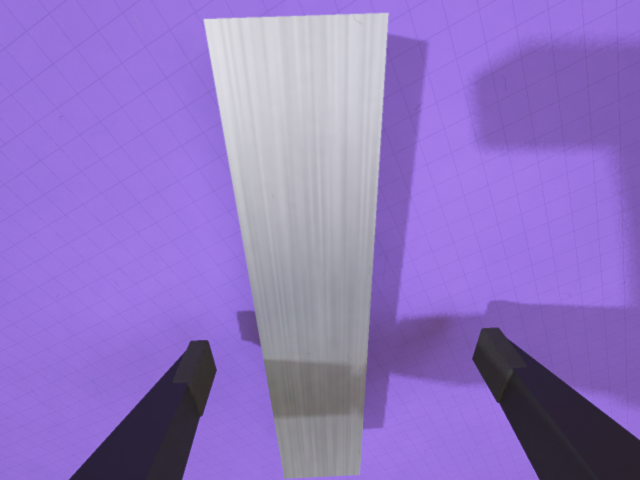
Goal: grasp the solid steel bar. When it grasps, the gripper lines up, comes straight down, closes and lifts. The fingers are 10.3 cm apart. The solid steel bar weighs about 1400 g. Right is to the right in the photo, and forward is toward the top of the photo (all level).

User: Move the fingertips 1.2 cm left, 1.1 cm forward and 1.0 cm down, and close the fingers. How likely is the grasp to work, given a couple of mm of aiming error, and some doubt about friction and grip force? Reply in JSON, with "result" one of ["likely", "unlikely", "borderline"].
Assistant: {"result": "likely"}

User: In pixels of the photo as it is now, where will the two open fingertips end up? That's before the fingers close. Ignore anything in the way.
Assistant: (185, 315) and (440, 304)

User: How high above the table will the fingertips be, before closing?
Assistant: 0.8 cm

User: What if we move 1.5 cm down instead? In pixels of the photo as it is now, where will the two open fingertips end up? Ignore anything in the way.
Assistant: (222, 327) and (459, 317)
